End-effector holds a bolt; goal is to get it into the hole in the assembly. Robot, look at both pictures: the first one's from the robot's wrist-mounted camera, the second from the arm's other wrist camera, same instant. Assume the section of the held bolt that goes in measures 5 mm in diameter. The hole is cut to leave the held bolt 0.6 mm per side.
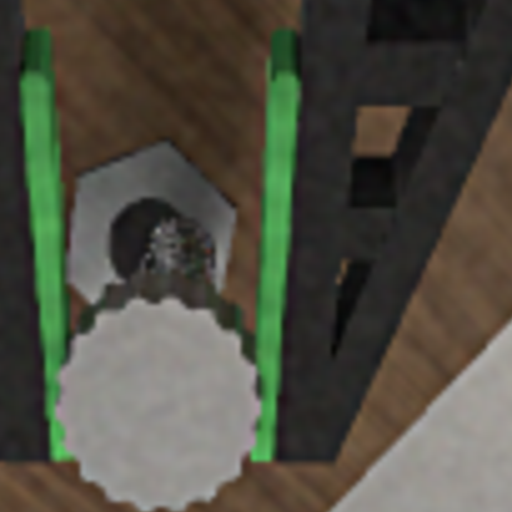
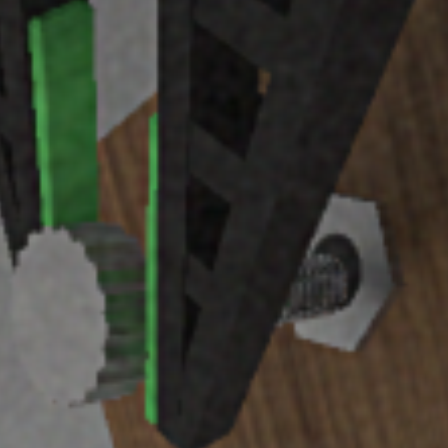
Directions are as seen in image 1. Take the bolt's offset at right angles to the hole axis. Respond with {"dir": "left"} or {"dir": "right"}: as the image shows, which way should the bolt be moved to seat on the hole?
{"dir": "left"}
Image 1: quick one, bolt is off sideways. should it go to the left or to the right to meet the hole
to the left
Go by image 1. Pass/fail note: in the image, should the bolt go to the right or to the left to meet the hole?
To the left
